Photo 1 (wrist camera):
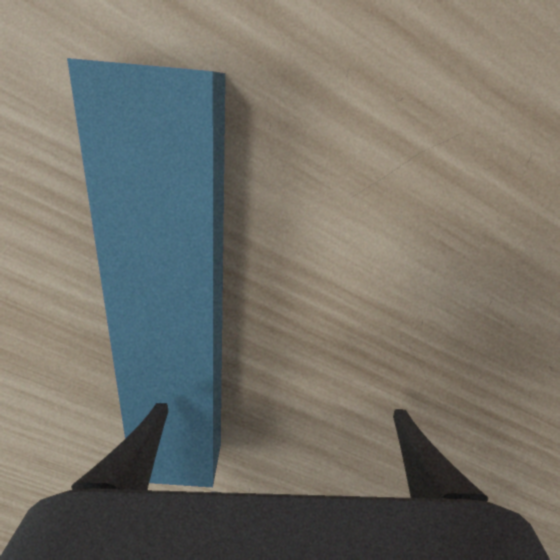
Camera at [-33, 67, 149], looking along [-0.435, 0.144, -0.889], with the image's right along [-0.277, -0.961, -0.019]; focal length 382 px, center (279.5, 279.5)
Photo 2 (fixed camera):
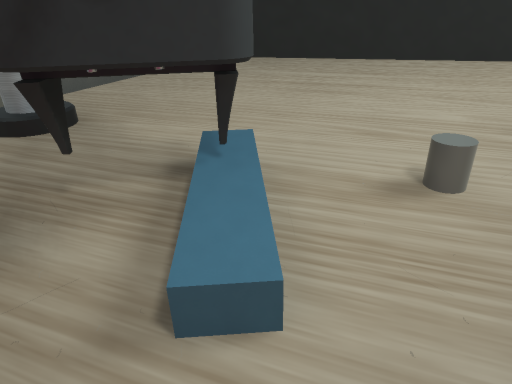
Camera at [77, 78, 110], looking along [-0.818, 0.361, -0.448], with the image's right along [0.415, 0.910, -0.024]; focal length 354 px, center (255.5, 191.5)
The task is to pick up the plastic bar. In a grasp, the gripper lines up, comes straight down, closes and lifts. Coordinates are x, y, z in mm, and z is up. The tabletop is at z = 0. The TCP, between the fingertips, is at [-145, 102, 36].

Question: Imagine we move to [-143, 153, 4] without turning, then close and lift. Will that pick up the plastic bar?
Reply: Yes
